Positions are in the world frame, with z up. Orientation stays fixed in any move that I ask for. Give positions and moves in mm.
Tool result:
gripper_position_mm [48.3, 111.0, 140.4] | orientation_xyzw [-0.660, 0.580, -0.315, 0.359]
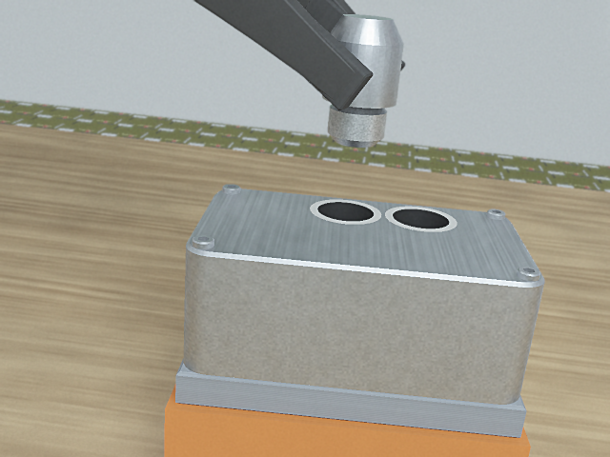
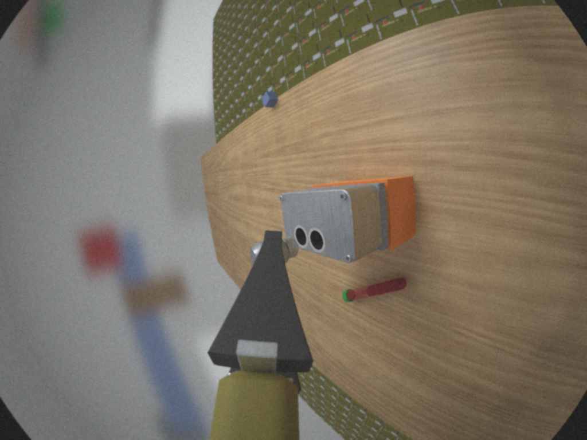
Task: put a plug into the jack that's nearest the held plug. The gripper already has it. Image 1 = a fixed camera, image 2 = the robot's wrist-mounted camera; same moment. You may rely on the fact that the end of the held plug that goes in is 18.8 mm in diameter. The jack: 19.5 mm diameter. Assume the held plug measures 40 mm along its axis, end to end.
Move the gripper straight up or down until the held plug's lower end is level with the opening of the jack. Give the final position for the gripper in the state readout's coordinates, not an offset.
[48.3, 111.0, 115.6]
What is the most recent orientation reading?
[-0.660, 0.580, -0.315, 0.359]
